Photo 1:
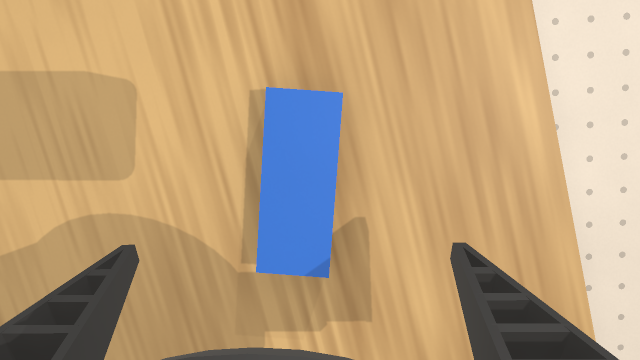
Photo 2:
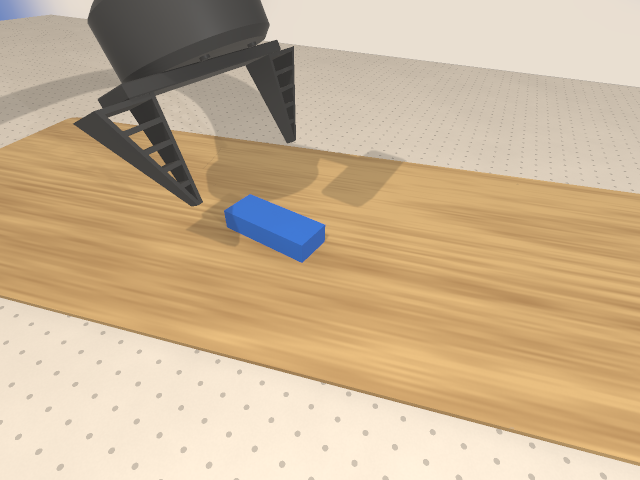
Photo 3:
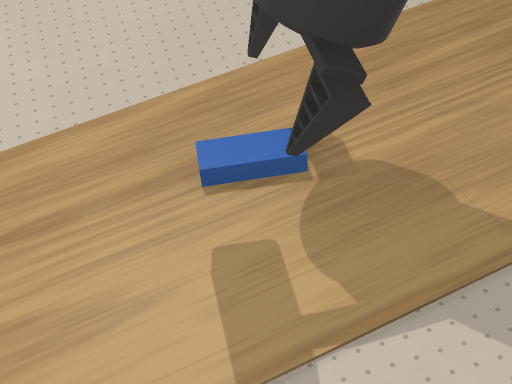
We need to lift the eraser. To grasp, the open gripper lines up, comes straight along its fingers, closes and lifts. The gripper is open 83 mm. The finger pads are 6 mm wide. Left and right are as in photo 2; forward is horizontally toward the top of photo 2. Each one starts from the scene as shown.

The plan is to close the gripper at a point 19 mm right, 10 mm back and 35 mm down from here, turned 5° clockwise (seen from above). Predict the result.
It's held firmly, and lifts cleanly.

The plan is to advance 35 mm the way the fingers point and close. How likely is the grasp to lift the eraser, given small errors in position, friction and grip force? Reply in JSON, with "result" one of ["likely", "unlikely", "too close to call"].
{"result": "too close to call"}

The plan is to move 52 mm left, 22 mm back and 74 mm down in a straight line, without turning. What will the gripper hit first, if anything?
The table

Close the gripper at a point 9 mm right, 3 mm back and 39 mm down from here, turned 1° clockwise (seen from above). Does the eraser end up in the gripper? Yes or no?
Yes

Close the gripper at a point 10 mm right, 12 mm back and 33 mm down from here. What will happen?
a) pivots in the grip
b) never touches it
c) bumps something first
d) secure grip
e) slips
d

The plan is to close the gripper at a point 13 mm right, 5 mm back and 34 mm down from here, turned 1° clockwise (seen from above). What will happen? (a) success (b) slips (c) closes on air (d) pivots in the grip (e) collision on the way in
a
